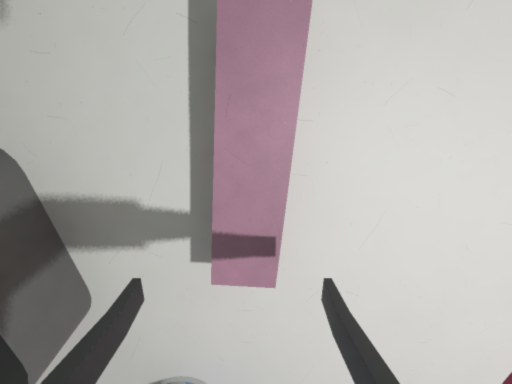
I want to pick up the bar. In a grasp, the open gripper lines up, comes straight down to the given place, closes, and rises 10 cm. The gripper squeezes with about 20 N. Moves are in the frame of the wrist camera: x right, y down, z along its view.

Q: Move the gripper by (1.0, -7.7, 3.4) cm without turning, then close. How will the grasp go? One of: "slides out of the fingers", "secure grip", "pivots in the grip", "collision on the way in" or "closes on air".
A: secure grip
